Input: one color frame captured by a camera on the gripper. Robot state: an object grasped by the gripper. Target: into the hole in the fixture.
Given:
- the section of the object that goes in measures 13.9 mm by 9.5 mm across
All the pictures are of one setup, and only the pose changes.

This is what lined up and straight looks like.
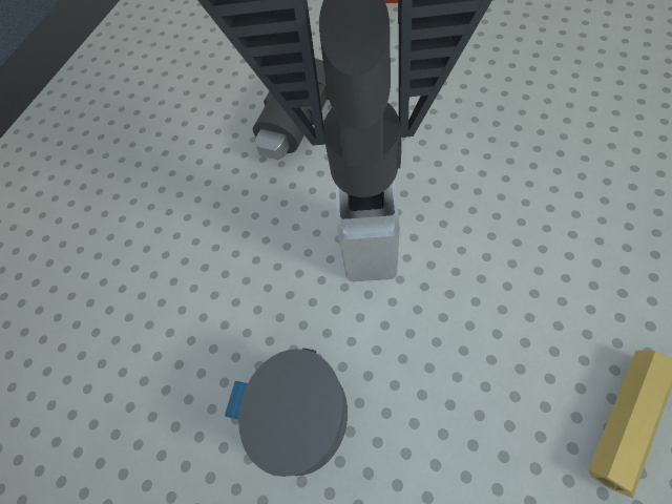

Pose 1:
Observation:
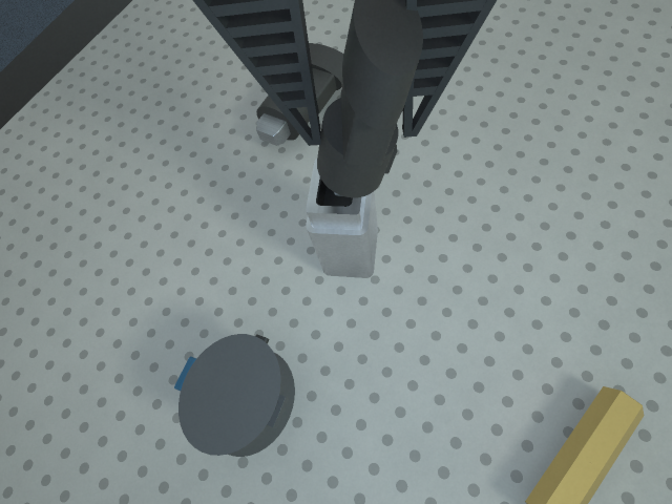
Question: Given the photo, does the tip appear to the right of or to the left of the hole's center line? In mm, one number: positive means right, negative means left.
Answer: 3
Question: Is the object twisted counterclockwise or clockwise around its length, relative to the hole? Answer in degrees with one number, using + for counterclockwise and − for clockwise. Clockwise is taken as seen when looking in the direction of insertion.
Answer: 9
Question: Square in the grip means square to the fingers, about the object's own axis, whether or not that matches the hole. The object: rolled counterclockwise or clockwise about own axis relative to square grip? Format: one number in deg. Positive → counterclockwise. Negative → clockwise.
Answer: 0
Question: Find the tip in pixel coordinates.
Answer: [345, 183]

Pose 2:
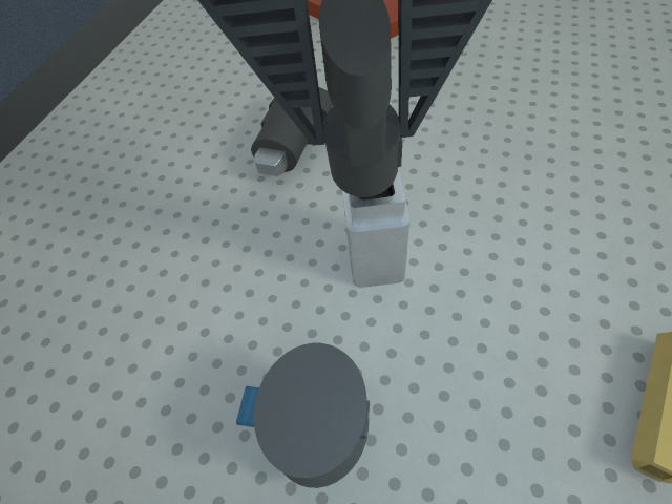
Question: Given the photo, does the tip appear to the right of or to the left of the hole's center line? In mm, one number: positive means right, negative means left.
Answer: -3
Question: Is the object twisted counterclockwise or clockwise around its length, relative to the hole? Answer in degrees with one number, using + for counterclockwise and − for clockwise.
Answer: -1
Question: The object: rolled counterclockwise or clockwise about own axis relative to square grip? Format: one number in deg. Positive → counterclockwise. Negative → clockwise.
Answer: 3
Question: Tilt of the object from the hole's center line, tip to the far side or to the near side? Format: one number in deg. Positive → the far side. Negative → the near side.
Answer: 8
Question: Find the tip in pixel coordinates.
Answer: [365, 183]

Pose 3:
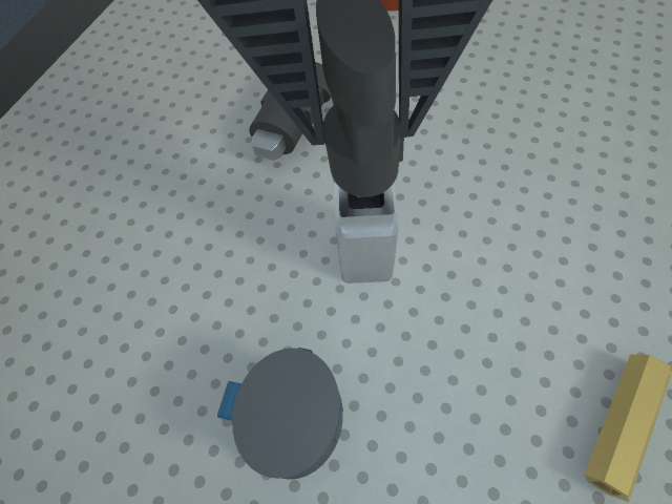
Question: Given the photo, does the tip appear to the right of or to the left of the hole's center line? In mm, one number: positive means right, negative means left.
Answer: 0
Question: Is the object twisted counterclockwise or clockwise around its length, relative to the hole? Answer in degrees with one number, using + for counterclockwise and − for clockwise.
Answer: 13
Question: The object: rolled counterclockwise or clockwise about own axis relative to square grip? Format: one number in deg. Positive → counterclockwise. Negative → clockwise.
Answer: 13
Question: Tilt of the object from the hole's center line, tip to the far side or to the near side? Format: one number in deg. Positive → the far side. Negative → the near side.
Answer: 1
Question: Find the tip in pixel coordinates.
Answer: [365, 183]

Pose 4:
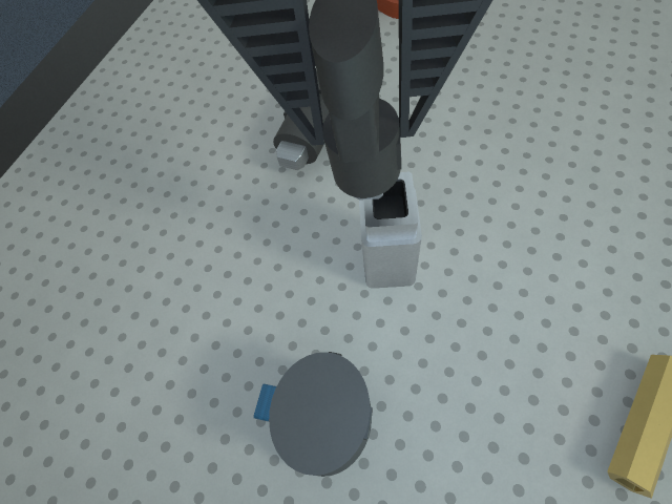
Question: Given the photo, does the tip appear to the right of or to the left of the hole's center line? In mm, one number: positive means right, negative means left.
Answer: -7
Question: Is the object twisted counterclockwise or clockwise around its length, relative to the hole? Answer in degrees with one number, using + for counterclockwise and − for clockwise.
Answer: -4
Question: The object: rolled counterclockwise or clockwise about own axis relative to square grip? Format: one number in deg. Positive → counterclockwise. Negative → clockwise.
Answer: -4
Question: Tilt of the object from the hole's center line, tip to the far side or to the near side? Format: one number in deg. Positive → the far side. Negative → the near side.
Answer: -3
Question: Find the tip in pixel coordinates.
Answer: [369, 187]

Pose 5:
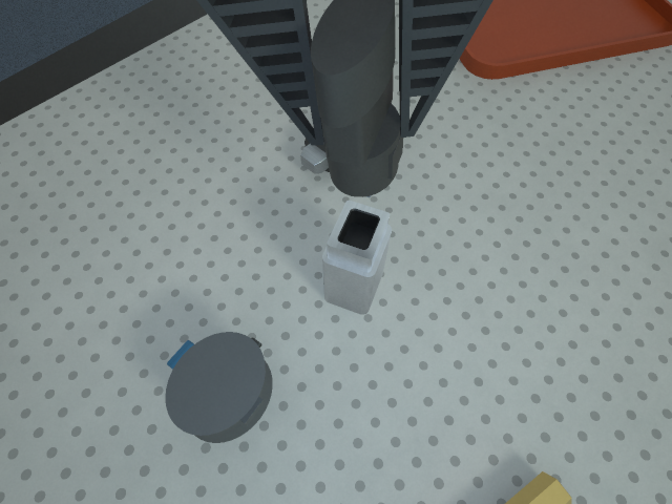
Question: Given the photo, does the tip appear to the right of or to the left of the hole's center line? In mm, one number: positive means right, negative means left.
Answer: 1
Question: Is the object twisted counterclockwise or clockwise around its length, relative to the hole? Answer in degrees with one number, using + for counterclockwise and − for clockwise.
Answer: 0
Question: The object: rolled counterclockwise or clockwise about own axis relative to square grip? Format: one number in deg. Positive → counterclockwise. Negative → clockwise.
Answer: -22
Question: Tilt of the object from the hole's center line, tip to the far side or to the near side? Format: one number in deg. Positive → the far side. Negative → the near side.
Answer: 4
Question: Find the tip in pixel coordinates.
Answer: [365, 183]

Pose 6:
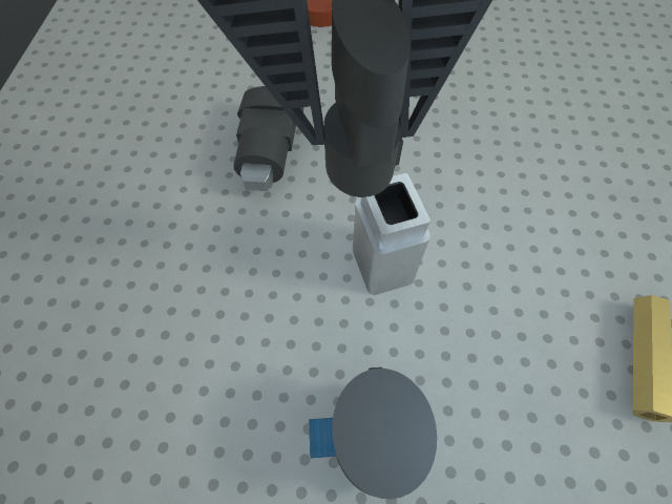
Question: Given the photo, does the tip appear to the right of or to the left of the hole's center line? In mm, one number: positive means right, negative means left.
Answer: -14
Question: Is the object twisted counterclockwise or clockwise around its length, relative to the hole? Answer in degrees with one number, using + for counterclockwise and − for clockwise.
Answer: -5
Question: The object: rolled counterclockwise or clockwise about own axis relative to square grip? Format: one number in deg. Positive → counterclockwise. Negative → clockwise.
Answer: 10
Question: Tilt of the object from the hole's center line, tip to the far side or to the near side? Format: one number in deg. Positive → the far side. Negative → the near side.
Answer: 2
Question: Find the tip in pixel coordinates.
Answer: [358, 183]

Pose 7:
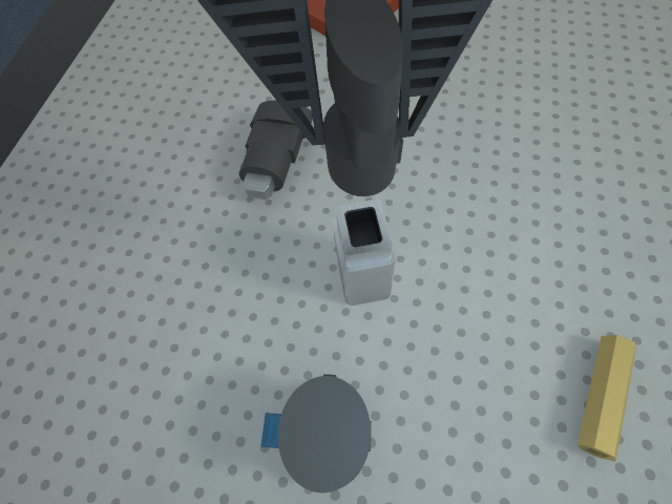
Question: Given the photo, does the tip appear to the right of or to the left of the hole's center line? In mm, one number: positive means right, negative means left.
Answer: 0
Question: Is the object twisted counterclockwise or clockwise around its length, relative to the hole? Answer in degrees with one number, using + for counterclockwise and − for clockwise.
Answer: 2
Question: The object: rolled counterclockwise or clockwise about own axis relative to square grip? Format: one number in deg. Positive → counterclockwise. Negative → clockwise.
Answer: 11
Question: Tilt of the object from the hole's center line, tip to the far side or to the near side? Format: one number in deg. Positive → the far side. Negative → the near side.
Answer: 3
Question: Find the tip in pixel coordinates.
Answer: [361, 180]
